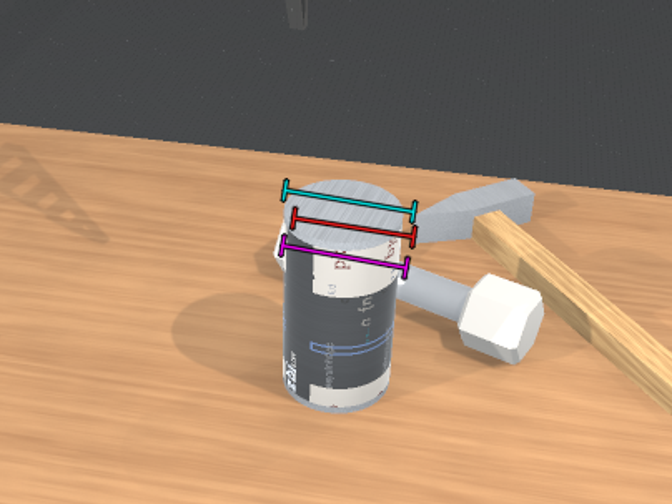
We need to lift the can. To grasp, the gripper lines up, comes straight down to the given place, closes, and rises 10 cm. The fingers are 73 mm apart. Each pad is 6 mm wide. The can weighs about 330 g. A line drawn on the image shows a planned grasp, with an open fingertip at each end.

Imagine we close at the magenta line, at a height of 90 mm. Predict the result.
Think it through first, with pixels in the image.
Open fingertips: [282, 245] and [406, 267]
Way in: clear.
The fingers overlap it by 32 mm from their tips.
Width at the pads: 65 mm
Once gripped, the pads press on it head-on.
Weight: about 330 g
Center of mass: [339, 298], 2 mm horizontally from the middle of where it's gripped
The pads can hold that.
Answer: It's held firmly, and lifts cleanly.
